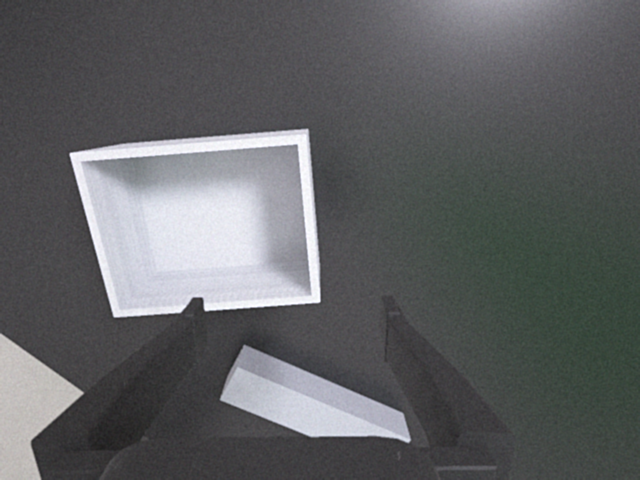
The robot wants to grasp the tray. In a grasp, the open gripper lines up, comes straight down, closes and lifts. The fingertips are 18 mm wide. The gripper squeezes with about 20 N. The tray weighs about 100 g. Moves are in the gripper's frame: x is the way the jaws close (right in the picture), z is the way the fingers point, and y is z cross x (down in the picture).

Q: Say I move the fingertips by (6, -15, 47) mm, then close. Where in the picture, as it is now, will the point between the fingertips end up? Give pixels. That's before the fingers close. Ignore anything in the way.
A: (309, 245)

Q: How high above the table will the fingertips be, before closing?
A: 61 mm

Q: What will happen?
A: The fingers miss it, and close on air.

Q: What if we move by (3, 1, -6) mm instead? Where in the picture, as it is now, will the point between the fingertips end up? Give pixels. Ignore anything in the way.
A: (299, 330)

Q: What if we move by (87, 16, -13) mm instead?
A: (517, 371)

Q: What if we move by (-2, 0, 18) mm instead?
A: (290, 299)

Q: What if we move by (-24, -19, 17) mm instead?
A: (239, 260)
